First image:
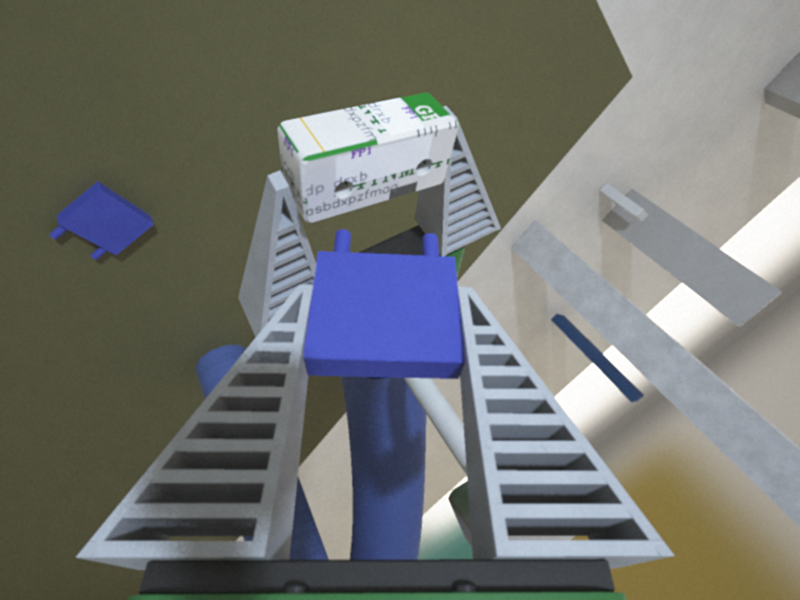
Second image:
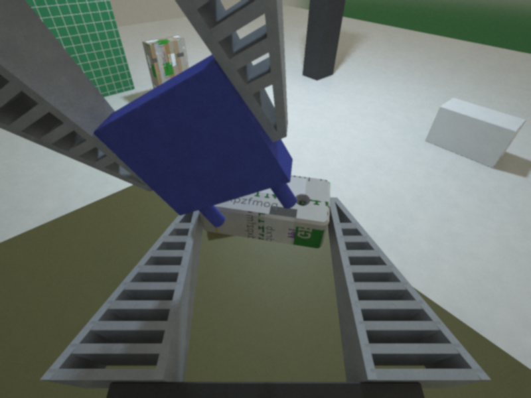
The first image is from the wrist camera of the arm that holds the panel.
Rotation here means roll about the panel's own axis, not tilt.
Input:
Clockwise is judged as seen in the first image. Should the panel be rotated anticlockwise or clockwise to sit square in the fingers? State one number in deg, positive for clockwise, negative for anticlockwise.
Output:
-2
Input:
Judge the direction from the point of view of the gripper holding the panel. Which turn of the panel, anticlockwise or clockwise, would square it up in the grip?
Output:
anticlockwise
